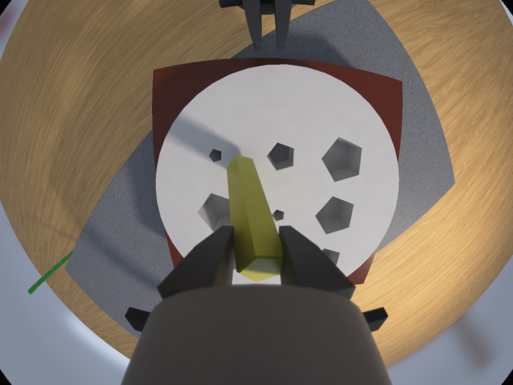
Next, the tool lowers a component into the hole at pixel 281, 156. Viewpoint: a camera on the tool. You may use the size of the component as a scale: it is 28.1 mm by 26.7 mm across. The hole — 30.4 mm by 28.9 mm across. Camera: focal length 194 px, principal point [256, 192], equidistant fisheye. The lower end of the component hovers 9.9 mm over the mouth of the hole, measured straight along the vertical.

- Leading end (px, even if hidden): [240, 166]
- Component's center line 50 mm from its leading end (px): [246, 194]
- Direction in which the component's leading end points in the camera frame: [-0.16, -0.57, 0.80]
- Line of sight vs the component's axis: 28°
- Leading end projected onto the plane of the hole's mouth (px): [241, 164]
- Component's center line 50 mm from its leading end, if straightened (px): [232, 178]
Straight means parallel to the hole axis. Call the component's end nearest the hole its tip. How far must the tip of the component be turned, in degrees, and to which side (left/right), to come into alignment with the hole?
12 degrees, right
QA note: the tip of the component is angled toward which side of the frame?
Left
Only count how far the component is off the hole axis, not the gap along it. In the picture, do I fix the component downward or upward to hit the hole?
Fix it upward in the picture.
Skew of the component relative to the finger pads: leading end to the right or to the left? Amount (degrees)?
Left, 9°
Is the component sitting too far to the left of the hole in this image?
Yes
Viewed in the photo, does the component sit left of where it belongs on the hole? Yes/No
Yes
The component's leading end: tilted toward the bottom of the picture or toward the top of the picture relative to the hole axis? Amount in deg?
Up, 17°
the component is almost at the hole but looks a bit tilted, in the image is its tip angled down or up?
its tip is angled up.
